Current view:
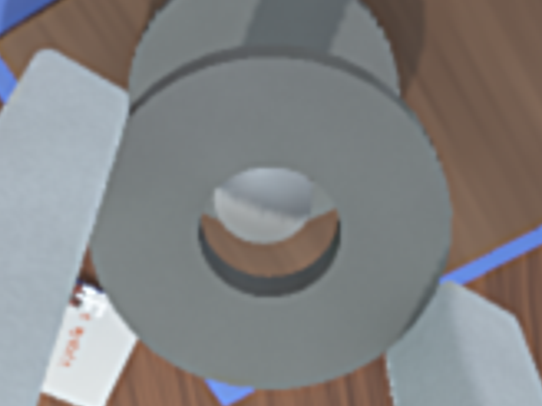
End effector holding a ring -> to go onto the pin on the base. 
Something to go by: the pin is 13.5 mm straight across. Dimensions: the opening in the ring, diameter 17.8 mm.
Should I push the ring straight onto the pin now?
Yes. It's lined up and straight, so slide it straight on.
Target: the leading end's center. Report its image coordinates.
(269, 215)
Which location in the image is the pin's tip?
(263, 198)
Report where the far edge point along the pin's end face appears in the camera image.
(263, 243)
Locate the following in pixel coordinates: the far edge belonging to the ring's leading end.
(270, 366)
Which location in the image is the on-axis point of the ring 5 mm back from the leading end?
(269, 230)
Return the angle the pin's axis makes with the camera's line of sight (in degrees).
22.8°
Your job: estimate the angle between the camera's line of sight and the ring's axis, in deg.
23.5°
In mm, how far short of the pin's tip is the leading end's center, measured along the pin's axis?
9 mm
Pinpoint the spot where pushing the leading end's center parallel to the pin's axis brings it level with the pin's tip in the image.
(269, 188)
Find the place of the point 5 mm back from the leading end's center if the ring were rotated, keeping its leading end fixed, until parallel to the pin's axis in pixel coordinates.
(269, 230)
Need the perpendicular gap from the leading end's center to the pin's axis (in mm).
2 mm
